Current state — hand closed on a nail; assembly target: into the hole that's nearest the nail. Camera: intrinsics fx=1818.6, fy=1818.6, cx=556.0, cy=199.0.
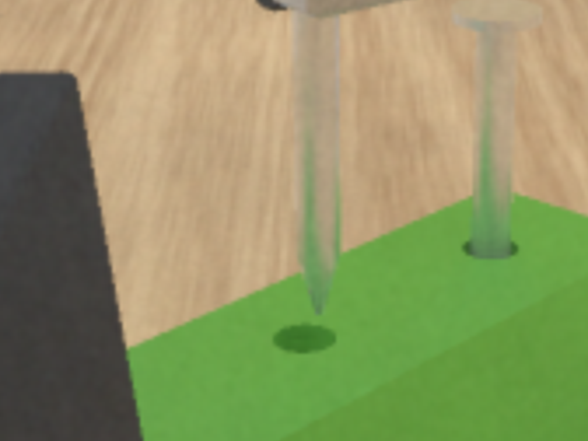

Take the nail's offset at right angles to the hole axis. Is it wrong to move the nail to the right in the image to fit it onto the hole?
Yes
